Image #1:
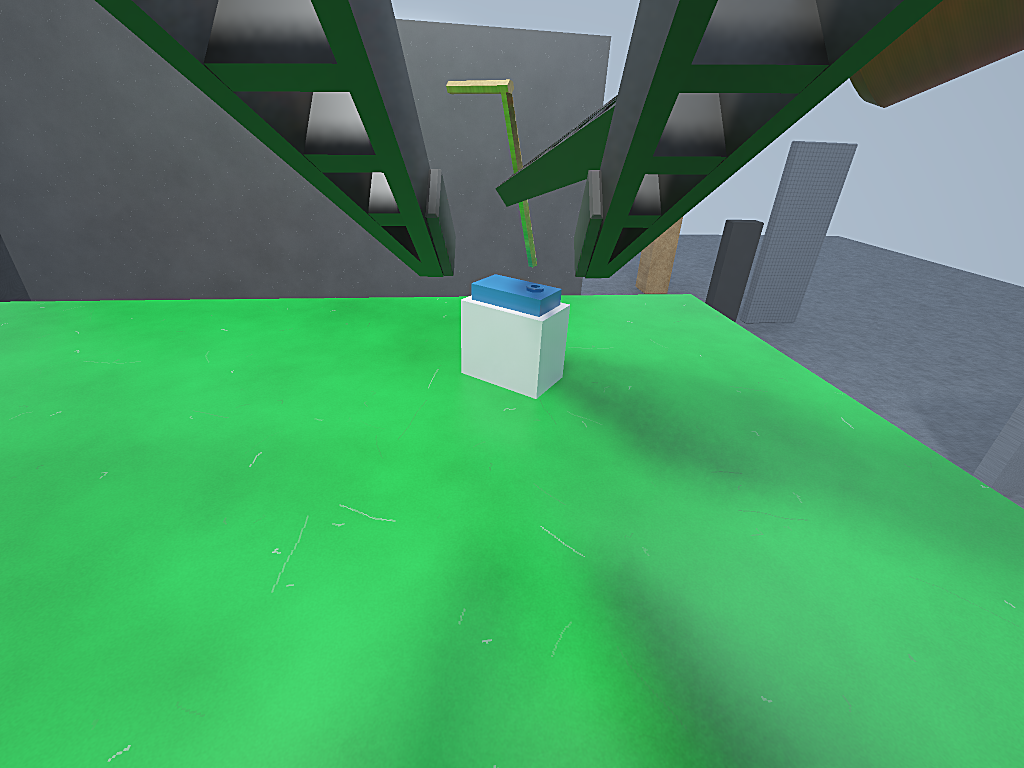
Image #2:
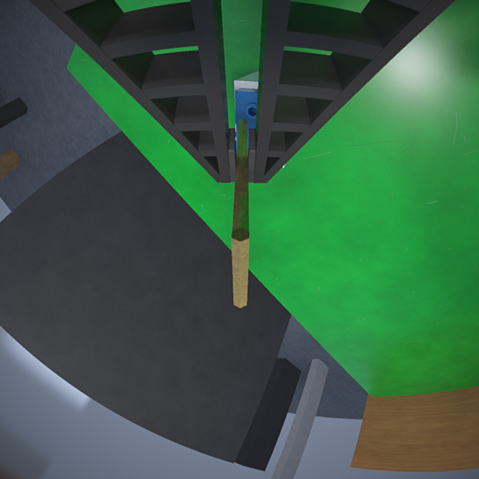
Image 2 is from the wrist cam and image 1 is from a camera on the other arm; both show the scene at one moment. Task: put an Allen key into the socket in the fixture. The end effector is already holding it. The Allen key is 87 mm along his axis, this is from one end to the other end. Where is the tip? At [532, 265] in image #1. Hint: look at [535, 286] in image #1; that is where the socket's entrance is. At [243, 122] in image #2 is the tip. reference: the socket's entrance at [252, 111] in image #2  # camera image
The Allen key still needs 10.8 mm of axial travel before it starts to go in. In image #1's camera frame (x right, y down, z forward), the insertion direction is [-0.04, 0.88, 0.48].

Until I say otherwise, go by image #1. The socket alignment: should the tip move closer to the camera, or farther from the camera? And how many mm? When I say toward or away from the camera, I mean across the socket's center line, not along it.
2.6 mm closer
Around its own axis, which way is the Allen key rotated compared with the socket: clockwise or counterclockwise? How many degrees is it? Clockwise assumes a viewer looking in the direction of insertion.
Unclear from this view: somewhere between 5.0° clockwise and 23.0° counterclockwise. A closer look or another angle would help.
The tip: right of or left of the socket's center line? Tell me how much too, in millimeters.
2.1 mm left
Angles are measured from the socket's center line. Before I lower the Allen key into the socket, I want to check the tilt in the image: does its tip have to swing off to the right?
No
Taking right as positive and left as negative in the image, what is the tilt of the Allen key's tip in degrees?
10.8°
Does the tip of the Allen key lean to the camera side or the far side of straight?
It leans to the far side, by 17.9°.
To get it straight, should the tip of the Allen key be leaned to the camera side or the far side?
Lean it 17.9° to the camera side.
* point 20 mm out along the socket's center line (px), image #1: [537, 249]
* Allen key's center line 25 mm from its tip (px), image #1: [526, 221]
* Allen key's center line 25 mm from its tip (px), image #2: [242, 142]
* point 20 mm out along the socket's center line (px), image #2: [238, 122]
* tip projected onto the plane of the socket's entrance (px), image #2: [250, 116]
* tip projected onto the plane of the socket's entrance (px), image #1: [531, 284]
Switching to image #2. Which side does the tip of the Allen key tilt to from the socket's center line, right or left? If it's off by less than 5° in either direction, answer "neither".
left
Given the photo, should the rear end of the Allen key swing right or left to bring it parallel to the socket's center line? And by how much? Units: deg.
20.8° left
